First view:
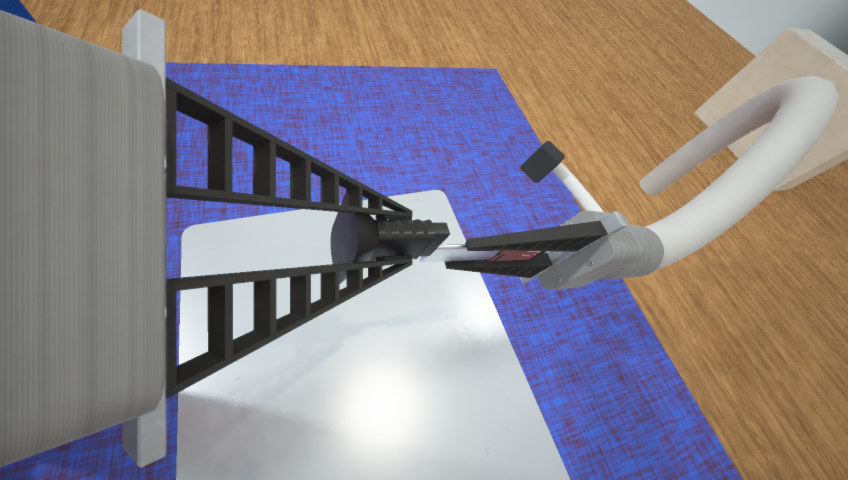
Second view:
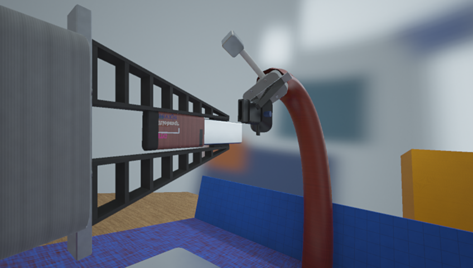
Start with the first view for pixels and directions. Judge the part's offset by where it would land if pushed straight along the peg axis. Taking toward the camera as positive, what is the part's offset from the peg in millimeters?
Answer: 27.4 mm
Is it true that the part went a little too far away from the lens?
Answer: No
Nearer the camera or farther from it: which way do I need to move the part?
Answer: Farther from it.
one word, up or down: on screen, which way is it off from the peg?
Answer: up
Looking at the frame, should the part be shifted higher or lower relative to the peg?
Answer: Lower
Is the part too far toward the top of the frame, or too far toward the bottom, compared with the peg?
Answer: Too far toward the top
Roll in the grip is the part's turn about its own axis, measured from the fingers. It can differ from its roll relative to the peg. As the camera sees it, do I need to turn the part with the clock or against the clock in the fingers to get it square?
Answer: with
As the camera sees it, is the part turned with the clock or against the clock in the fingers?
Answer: against
